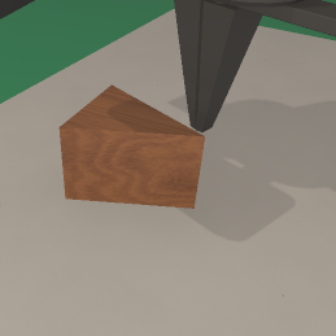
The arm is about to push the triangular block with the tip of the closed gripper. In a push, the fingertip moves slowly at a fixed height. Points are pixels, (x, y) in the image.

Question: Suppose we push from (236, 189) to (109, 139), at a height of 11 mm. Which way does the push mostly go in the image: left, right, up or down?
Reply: left

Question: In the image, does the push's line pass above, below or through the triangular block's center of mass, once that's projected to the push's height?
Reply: Above it

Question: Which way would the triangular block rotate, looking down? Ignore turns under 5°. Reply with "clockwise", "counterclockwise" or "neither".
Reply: counterclockwise
